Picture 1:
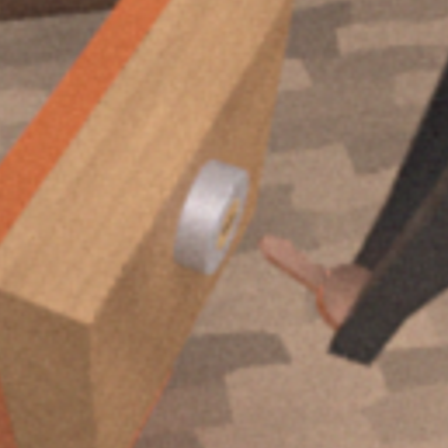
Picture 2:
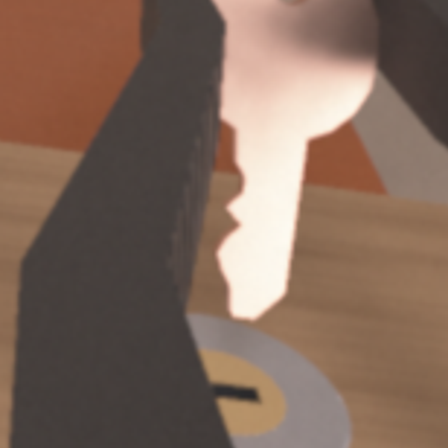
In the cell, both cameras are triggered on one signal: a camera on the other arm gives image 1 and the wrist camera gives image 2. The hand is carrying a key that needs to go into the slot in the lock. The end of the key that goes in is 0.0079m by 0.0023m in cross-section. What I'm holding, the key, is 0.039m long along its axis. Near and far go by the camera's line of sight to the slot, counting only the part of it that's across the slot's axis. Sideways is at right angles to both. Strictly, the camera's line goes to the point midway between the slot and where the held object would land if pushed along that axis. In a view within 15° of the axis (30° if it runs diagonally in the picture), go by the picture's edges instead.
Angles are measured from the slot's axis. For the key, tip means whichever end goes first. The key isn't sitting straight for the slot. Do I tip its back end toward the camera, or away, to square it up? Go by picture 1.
Toward
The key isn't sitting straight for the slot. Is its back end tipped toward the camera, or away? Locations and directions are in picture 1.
Away
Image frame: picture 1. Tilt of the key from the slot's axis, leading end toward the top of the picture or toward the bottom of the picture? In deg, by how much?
14.2 degrees up
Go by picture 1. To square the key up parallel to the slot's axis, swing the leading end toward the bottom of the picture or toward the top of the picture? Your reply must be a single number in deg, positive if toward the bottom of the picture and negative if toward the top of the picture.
14.2
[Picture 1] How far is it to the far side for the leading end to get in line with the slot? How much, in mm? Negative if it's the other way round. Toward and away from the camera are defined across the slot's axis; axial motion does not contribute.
-0.6
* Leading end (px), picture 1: (262, 238)
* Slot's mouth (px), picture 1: (228, 224)
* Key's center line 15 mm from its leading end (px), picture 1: (309, 271)
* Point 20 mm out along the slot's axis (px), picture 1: (300, 250)
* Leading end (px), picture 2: (240, 313)
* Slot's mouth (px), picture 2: (221, 391)
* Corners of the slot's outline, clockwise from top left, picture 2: (182, 377), (257, 388), (261, 404), (186, 394)
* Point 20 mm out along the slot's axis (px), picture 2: (264, 235)
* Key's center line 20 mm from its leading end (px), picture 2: (267, 127)
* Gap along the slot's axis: 9.6 mm
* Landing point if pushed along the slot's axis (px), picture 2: (220, 386)
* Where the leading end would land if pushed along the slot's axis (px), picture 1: (227, 226)
